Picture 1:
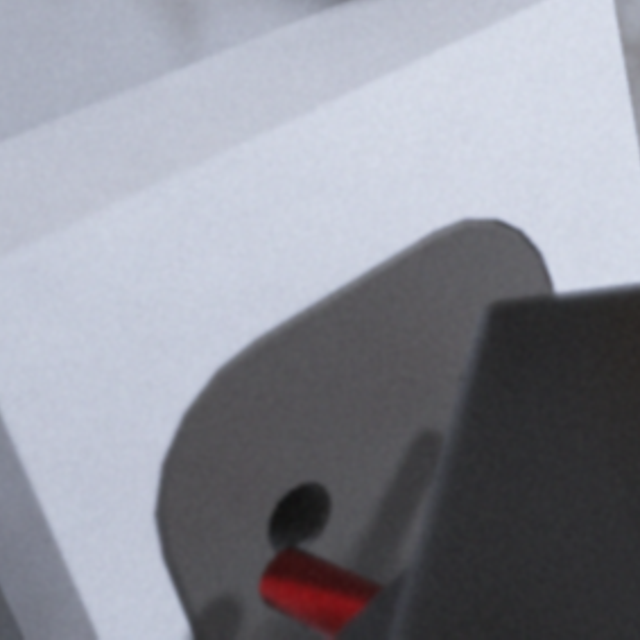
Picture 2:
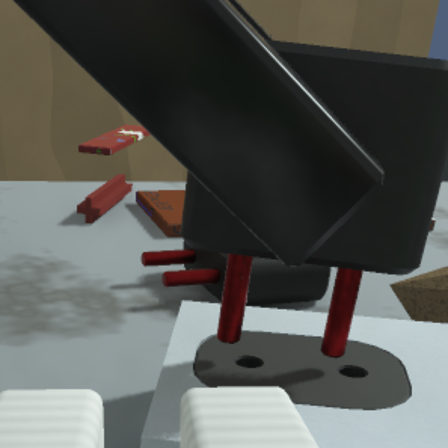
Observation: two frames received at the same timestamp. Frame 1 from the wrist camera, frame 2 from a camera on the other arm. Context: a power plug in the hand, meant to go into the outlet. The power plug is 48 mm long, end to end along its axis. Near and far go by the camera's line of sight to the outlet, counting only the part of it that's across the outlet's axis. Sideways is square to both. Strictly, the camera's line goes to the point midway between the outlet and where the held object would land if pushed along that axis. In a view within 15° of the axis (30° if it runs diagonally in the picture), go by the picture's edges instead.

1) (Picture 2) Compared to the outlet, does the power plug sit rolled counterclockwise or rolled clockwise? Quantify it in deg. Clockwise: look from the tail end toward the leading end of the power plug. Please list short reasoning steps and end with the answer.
Across its leading end, its midline runs from x=216, y=339 to x=343, y=356
Matched to the outlet, that would run from x=216, y=338 to x=343, y=356
So it's rolled about 1° counterclockwise
=> 1° counterclockwise

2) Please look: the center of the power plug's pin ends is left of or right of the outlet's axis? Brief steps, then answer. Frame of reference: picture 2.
Leading end at x=279, y=347, outlet at x=300, y=366
Gap along the axis ≈ 3.3 mm
Pushed straight in, it lands at x=277, y=364
Its miss has a component of 23.2 px left
Scale that way ≈ 5.49 px/mm
Offset = 23.2 / 5.49 = 4.2 mm
=> left

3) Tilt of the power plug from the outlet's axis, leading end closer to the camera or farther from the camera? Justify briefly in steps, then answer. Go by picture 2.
If it were straight, the power plug would be seen about 68° from end-on
It's seen about 73° from end-on
Its tail end leans 73 - 68 = 5° farther from the camera, so its leading end points closer to the camera
=> closer

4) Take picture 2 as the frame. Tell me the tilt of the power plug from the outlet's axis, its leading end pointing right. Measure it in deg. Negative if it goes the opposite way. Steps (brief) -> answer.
Leading end at x=279, y=347
30 mm back along its center line: x=311, y=173
If it were straight, that would be at x=303, y=175
The difference has a component of 7.7 px right
At about 6.19 px/mm, that's 7.7 / 6.19 = 1.2 mm
Its tail end leans asin(1.2 / 30) = 2° that way, so its leading end points left
=> -2
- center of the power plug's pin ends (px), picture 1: x=382, y=493
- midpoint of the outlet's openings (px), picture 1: x=397, y=446
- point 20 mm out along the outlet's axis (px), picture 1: x=573, y=535
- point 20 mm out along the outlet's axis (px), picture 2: x=317, y=258
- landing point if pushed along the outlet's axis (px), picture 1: x=355, y=478

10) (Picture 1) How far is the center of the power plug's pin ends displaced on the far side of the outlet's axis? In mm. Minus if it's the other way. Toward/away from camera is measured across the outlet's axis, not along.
-2.3

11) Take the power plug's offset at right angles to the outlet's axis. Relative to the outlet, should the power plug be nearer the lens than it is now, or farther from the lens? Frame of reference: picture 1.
Farther
